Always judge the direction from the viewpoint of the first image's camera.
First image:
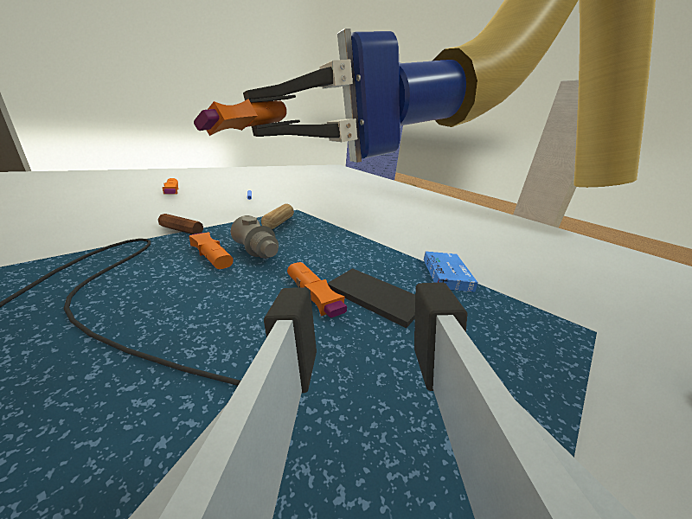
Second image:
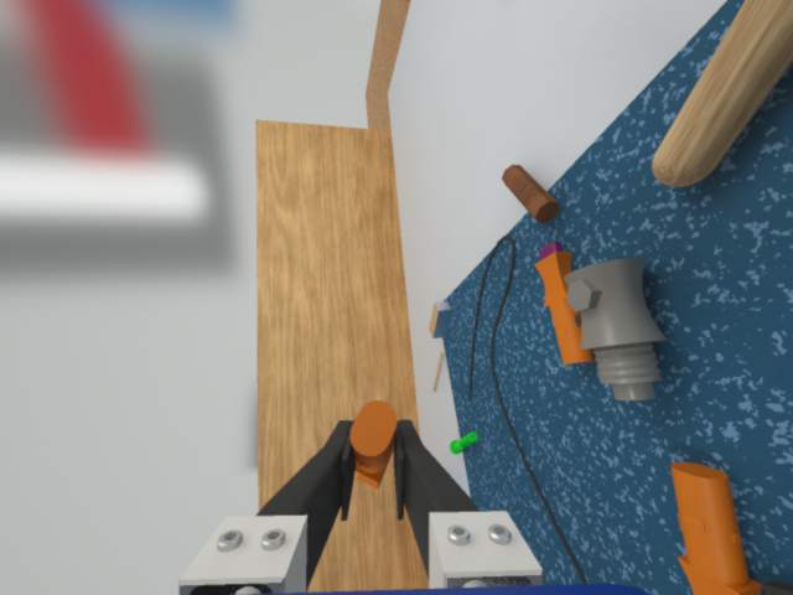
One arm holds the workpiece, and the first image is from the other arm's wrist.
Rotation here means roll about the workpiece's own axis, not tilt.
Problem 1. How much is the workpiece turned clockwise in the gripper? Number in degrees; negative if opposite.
-24
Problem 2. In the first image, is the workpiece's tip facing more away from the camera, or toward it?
toward
